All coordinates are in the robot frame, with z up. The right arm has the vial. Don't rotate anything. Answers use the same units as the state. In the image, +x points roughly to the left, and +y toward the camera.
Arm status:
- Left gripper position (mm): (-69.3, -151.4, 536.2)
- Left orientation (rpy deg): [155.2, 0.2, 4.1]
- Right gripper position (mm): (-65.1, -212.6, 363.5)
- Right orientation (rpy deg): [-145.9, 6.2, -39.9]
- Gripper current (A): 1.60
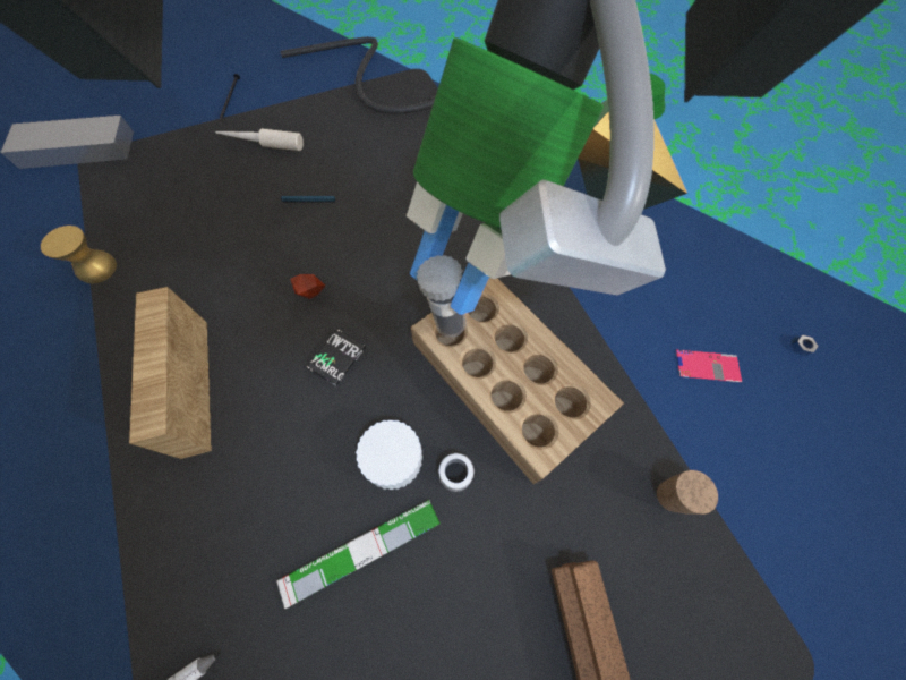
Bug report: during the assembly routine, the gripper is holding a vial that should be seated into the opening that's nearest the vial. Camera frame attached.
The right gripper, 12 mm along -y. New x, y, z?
(-65.1, -224.6, 363.5)
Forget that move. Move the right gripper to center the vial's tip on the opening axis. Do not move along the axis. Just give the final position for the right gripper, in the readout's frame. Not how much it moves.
(-64.4, -213.2, 363.5)
